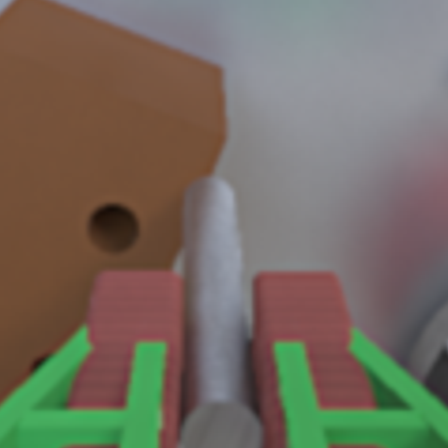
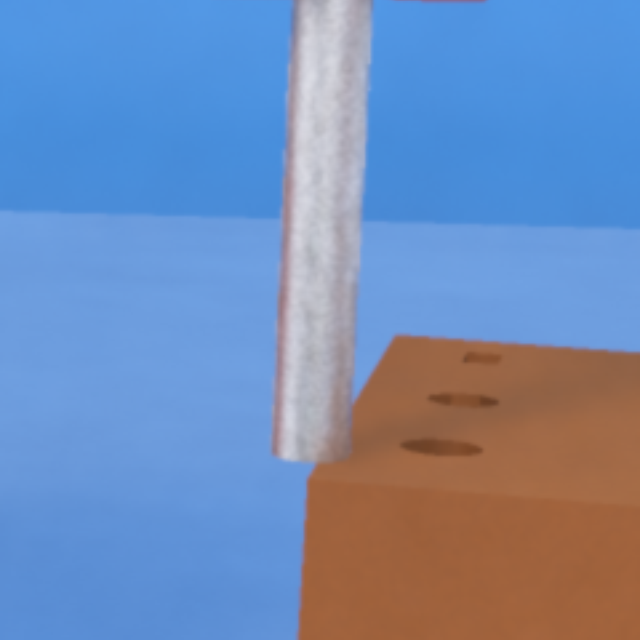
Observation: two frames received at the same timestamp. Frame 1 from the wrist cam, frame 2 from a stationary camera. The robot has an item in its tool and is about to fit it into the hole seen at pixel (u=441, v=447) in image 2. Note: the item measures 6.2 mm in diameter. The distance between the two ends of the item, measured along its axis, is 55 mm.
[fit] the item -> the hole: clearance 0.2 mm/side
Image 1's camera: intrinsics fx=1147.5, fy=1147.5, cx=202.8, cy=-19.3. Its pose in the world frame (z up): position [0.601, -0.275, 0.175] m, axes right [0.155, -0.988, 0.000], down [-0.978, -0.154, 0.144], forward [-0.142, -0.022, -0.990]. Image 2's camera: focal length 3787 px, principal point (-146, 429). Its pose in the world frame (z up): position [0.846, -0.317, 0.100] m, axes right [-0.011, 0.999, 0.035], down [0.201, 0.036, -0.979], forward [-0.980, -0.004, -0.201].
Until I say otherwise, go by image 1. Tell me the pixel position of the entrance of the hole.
(113, 228)
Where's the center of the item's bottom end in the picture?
(208, 201)
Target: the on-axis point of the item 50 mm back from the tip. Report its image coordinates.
(220, 407)
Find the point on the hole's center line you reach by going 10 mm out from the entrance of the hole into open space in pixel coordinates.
(106, 259)
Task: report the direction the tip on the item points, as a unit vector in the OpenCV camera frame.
[-0.01, -0.14, 0.99]
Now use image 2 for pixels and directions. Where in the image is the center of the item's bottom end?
(310, 454)
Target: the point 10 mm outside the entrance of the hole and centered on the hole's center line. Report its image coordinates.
(449, 324)
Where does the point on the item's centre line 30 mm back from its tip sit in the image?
(328, 72)
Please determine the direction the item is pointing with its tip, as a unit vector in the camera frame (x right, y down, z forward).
[-0.02, 0.98, 0.21]
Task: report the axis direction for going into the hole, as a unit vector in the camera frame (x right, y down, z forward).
[-0.03, 0.98, 0.20]
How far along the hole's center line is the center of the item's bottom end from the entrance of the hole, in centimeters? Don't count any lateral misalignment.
0.02 cm
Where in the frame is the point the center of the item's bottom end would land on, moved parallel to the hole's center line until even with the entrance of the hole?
(310, 456)
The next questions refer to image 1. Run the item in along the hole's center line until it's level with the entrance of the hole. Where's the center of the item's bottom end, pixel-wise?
(208, 200)
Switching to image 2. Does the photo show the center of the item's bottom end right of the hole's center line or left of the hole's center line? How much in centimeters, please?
Left, 1.02 cm
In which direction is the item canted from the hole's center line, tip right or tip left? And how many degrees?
Right, 0.6°
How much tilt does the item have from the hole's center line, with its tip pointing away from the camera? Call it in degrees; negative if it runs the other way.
+0.6
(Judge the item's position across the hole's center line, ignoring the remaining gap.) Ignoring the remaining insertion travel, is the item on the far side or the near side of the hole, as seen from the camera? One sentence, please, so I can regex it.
It is on the near side.
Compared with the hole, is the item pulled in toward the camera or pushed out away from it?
Pulled in
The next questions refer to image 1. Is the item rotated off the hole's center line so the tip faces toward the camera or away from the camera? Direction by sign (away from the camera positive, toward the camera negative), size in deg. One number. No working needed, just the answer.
+0.5
